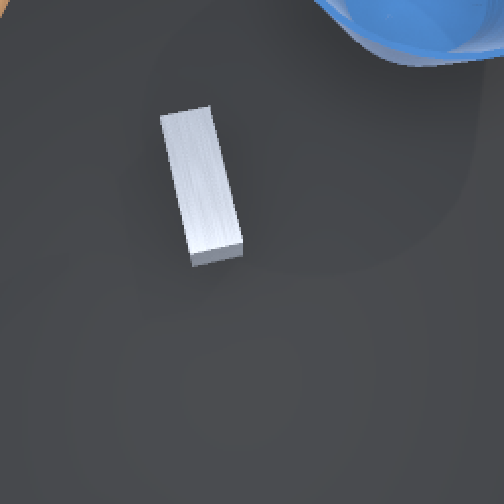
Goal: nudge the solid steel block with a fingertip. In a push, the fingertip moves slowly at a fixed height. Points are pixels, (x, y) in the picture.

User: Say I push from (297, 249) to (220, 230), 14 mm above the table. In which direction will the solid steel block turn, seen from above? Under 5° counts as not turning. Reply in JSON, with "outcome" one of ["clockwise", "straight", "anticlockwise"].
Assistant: {"outcome": "clockwise"}
